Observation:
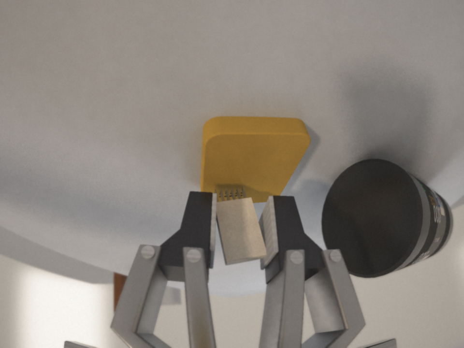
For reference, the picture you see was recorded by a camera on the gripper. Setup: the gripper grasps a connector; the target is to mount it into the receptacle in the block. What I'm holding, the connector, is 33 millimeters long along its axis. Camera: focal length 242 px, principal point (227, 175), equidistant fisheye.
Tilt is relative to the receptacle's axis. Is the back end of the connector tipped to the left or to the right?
right

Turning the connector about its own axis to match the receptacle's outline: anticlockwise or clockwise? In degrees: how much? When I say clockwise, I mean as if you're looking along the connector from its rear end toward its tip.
clockwise, 2 degrees

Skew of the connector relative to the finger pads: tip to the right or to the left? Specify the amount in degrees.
left, 12 degrees

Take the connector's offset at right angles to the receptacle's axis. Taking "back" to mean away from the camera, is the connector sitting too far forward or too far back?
too far forward

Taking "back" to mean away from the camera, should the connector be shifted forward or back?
back

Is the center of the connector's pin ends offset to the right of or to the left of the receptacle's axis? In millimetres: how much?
right, 0.6 mm
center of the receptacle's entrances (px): (228, 194)
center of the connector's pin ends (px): (229, 189)
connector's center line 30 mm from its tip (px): (244, 252)
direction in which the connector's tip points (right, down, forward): [-0.20, -0.81, 0.55]
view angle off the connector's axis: 60 degrees
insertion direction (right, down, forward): [-0.12, -0.84, 0.54]
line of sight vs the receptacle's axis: 62 degrees
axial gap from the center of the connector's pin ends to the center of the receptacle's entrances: 0.8 mm
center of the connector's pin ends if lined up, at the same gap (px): (228, 196)
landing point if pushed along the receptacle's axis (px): (228, 188)
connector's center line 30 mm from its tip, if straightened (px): (237, 253)
